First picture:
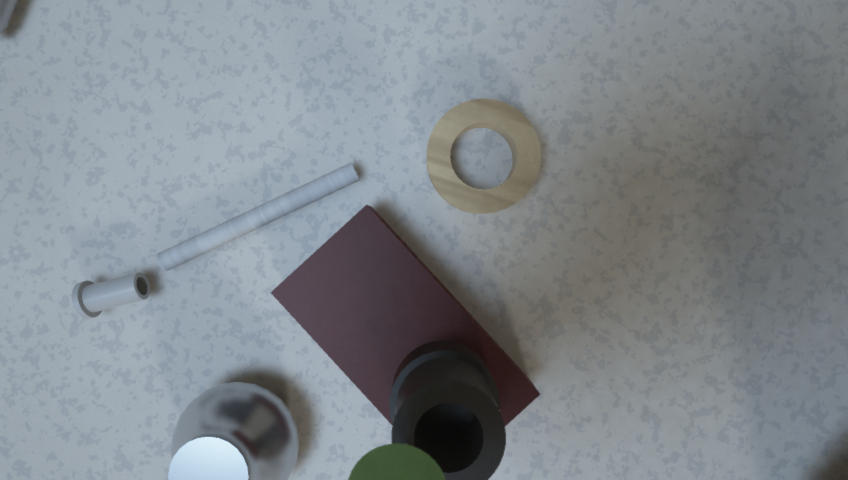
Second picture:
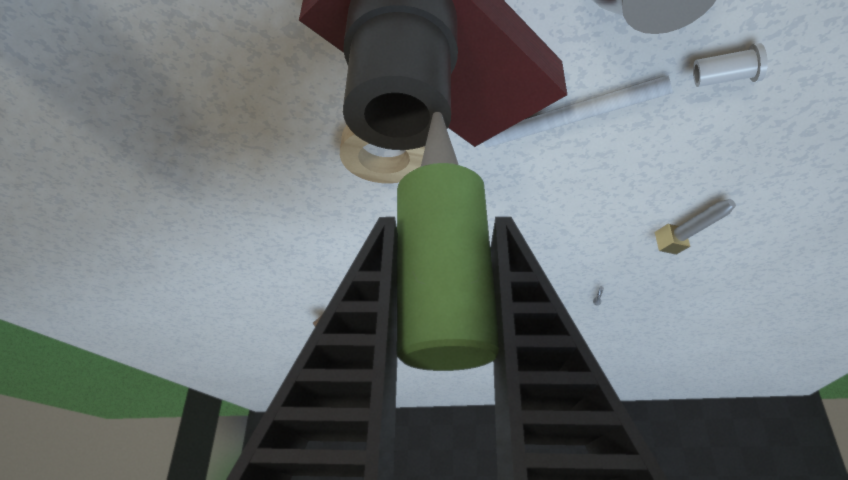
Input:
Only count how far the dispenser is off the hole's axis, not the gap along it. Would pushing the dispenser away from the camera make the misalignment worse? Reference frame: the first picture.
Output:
Yes

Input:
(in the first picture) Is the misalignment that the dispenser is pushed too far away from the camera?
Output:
Yes

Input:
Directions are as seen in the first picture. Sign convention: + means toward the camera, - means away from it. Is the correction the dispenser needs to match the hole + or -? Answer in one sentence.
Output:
The correction is +.

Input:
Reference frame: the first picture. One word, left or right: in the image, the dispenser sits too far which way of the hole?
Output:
left

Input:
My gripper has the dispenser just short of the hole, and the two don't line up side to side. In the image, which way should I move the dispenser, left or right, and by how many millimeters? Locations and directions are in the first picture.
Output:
Right, 11 mm

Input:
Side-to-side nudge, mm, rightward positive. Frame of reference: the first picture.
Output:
11 mm

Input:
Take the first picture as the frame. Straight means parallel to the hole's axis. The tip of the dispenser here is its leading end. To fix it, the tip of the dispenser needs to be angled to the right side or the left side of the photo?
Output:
It needs to be angled to the left side.

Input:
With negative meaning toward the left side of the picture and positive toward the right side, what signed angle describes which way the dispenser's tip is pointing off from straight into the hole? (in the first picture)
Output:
+2°

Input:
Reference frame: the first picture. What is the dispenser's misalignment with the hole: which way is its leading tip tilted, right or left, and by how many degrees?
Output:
Right, 2 degrees
